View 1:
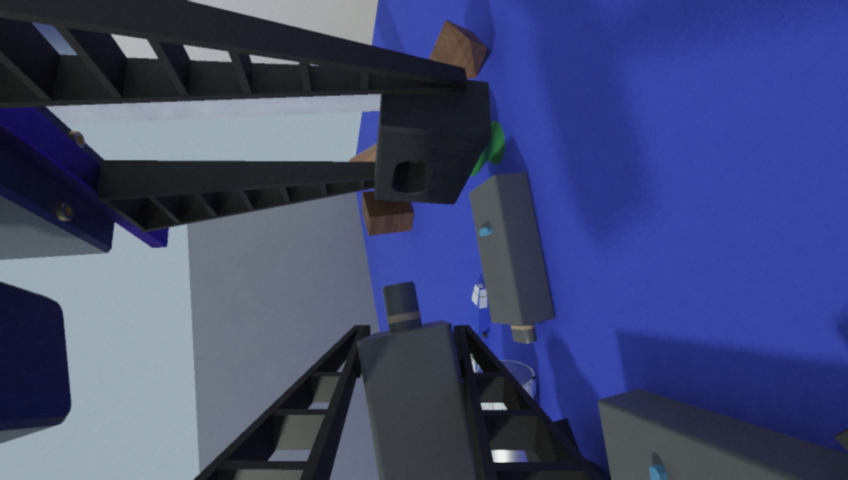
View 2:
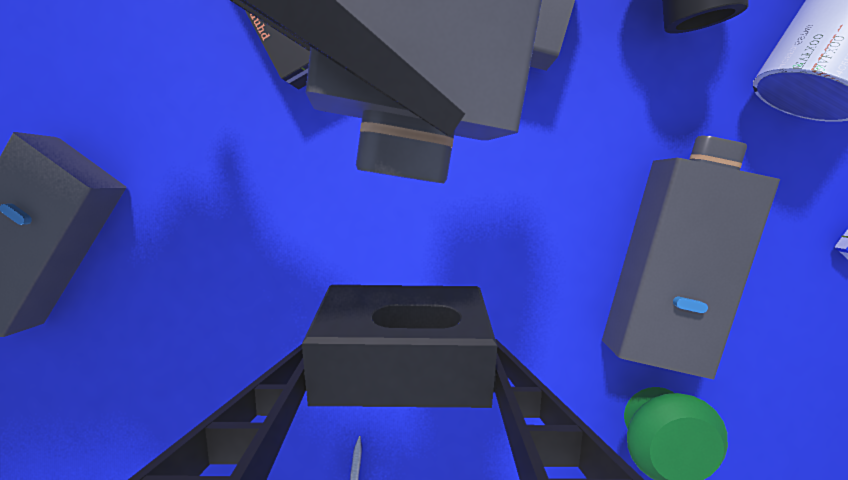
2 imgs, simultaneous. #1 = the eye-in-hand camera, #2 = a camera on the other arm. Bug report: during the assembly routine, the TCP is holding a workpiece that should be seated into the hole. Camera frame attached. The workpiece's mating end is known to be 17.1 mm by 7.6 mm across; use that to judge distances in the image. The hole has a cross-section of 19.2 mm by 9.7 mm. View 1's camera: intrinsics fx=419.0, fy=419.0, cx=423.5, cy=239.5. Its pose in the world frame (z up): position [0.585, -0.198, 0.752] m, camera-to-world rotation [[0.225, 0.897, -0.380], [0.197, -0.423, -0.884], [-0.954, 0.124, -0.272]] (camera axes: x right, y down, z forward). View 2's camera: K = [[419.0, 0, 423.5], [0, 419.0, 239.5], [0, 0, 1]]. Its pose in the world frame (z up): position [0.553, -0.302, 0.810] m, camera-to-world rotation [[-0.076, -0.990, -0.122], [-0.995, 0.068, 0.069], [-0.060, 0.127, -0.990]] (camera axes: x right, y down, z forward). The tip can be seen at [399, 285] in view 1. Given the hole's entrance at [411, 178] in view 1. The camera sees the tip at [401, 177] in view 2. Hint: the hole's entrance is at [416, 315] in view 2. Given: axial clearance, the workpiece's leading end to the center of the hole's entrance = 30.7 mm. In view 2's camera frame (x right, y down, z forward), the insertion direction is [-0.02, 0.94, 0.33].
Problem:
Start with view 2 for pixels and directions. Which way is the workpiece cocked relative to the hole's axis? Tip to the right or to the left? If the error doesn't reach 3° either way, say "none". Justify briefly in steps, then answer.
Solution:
Tip at [401, 177]
20 mm back along its center line: [417, 65]
If it were straight, that would be at [401, 59]
The difference has a component of 16.7 px to the right
At about 5.74 px/mm, that's 16.7 / 5.74 = 2.9 mm
Its rear end leans asin(2.9 / 20) = 8° that way, so its tip points to the left
Answer: Left

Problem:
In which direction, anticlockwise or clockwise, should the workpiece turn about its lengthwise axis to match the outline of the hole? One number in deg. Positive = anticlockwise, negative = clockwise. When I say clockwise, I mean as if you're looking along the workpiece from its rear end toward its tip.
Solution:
-9

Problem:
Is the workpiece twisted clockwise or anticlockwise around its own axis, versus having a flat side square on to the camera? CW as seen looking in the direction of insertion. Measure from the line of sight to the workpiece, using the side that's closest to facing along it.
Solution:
Anticlockwise

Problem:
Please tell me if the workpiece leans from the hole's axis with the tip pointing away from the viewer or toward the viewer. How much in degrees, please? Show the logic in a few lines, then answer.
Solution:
If it were straight, the workpiece would be seen about 79° from end-on
It's seen about 91° from end-on
Its rear end leans 91 - 79 = 12° away from the viewer, so its tip points toward the viewer
Answer: Toward, 12°

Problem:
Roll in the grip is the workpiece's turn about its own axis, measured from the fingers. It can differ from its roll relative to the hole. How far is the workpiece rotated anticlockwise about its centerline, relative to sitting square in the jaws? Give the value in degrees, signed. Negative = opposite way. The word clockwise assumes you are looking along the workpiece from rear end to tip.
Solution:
-1

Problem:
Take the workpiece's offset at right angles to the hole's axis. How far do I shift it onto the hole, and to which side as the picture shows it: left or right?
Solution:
3.1 mm to the right

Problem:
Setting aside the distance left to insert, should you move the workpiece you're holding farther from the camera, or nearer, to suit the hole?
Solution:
Farther

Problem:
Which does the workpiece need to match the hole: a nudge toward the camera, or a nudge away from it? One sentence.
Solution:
It needs a nudge away from the camera.
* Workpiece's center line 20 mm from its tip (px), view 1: [414, 370]
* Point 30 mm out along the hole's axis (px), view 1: [409, 286]
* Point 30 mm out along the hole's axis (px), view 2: [417, 178]
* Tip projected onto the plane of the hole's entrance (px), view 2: [401, 322]
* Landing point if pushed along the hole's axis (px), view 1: [401, 172]

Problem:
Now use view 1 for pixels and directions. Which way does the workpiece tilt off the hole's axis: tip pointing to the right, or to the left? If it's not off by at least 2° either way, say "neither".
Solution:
Left

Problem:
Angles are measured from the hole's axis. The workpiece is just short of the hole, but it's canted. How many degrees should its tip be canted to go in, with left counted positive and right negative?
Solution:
-11°
